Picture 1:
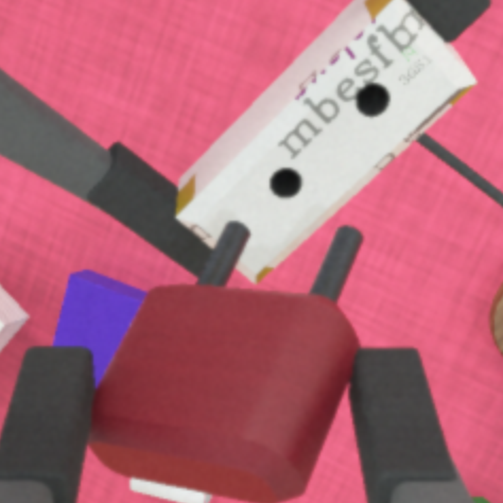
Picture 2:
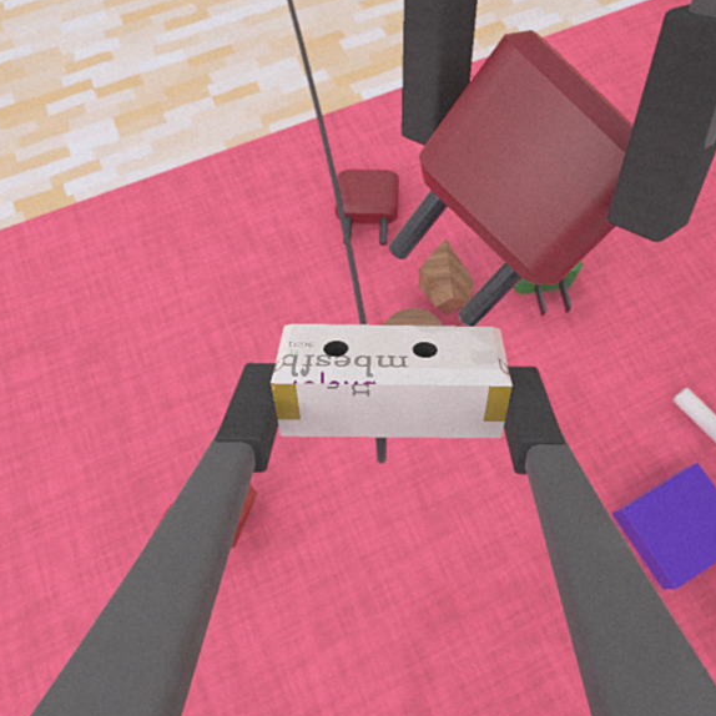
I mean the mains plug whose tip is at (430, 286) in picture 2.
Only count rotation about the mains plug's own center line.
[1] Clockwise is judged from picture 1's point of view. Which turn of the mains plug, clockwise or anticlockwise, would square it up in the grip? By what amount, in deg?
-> 22.6 degrees clockwise

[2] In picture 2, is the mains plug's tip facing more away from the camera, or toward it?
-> away

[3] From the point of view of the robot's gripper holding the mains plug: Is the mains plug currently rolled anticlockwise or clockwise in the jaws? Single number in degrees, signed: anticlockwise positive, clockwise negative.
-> 22.6
